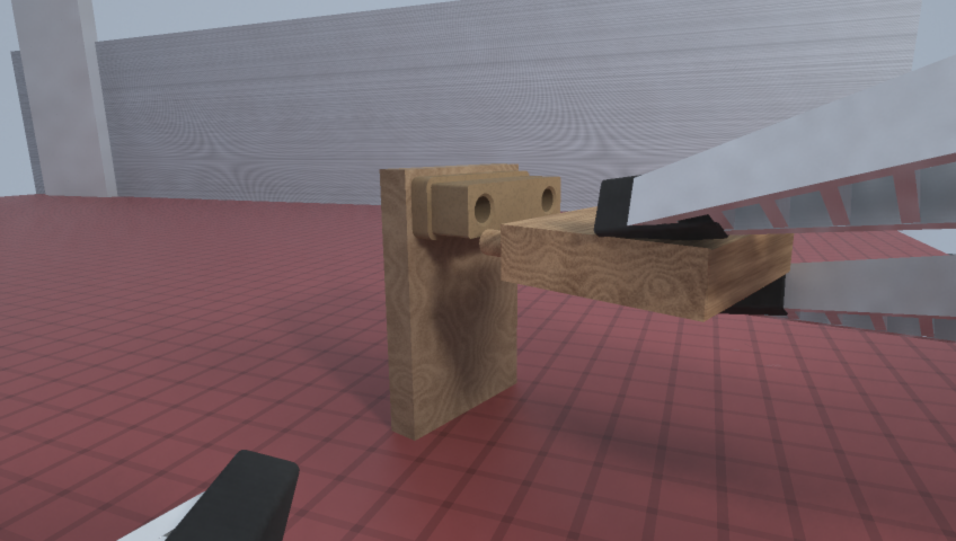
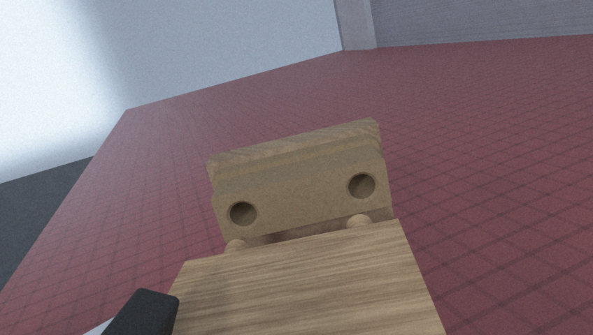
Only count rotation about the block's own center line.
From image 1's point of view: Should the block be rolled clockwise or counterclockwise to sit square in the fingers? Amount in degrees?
clockwise, 30°
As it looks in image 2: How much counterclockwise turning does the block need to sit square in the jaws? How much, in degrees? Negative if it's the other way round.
-30
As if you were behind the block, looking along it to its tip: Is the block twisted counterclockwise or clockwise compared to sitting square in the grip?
counterclockwise
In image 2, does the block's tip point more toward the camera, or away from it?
away
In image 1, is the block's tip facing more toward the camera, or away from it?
away
